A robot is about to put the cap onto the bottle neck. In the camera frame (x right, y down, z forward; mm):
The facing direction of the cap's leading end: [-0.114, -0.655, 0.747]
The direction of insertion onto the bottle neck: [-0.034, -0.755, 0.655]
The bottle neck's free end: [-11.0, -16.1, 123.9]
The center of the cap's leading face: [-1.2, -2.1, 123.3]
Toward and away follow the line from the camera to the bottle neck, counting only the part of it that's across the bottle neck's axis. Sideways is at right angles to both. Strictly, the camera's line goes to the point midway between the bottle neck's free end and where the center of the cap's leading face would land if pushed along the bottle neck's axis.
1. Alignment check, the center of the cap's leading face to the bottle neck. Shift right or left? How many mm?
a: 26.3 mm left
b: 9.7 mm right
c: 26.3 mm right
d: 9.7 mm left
d
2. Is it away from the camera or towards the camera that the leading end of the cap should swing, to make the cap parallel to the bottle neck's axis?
towards
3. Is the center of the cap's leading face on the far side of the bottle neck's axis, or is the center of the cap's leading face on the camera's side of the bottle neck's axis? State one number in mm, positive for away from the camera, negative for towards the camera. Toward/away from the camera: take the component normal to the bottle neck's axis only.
+8.3
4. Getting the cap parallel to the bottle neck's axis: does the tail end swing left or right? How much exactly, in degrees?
left, 4.3 degrees
